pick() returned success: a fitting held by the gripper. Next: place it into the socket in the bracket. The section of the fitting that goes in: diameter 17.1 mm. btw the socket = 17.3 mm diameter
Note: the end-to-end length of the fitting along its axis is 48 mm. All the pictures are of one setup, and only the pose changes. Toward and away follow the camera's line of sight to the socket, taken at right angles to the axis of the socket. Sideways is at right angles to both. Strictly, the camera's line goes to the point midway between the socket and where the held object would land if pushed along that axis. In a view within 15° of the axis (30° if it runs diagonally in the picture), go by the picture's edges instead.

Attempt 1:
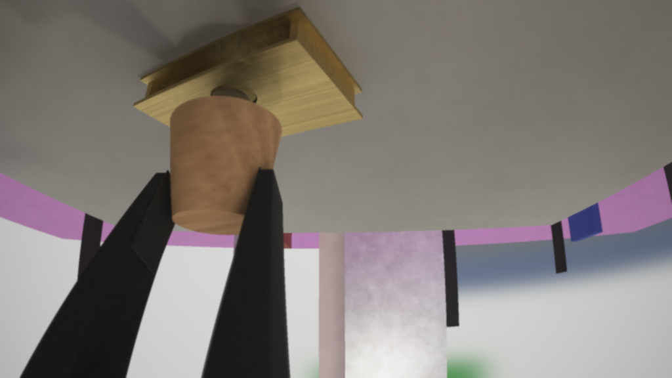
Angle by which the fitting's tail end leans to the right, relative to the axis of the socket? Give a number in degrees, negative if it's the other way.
0
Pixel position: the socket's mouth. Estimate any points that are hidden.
(233, 97)

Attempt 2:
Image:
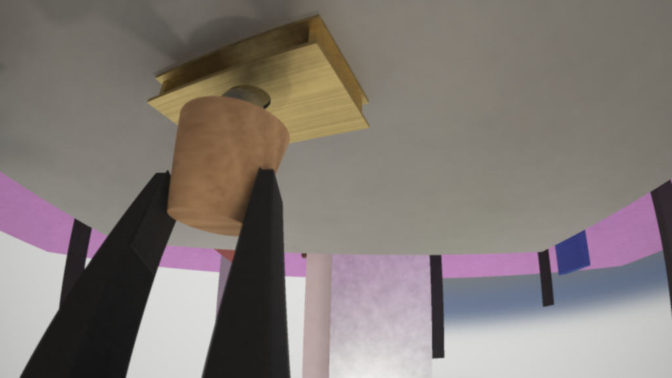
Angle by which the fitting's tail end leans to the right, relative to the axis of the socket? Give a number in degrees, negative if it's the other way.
-6
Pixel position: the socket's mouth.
(248, 98)

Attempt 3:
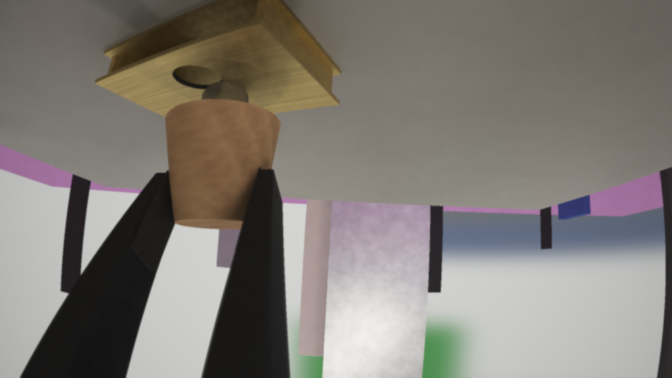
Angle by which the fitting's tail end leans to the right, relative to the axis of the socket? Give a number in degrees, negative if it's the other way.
+4
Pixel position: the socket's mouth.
(197, 78)

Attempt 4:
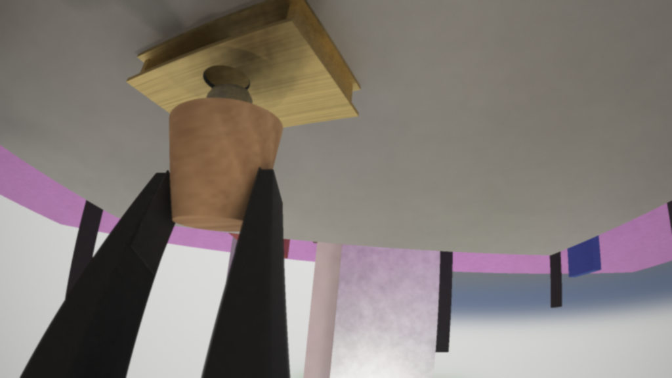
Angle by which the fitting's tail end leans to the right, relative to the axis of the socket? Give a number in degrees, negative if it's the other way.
+6
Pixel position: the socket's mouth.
(226, 80)

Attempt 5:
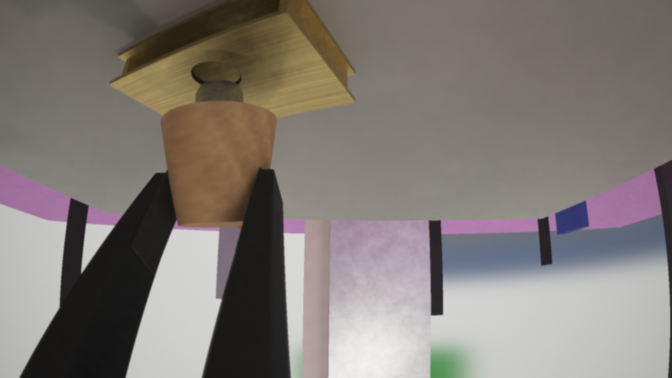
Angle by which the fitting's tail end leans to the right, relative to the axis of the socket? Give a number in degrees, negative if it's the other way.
+7
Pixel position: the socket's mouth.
(216, 75)

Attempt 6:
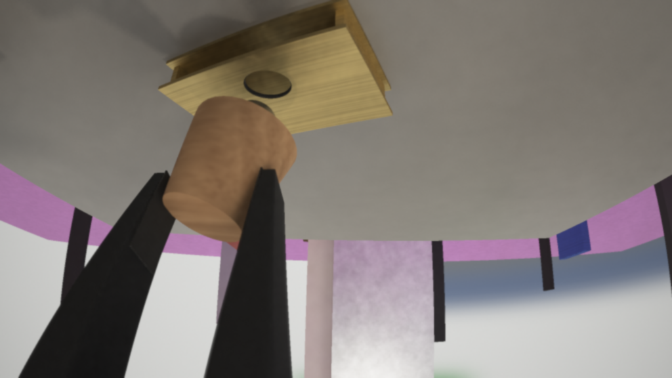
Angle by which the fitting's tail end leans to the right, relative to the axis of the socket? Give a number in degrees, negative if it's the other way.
-17
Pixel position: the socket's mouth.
(267, 85)

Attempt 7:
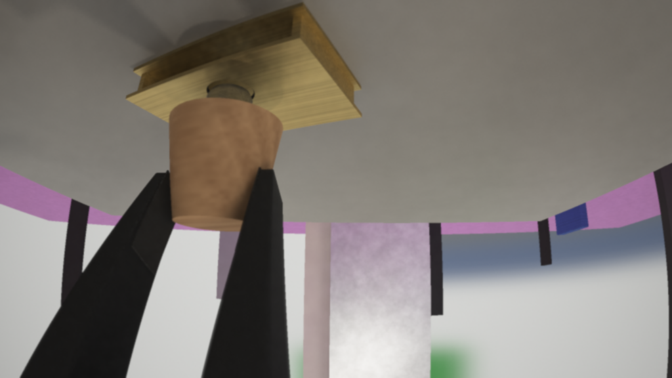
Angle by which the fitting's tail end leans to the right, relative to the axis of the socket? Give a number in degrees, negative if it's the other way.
0
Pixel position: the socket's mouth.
(230, 92)

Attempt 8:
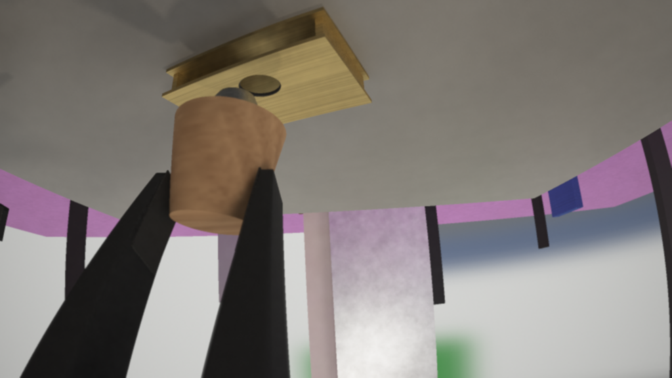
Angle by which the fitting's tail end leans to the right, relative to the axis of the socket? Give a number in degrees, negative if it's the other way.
-8
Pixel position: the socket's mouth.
(259, 86)
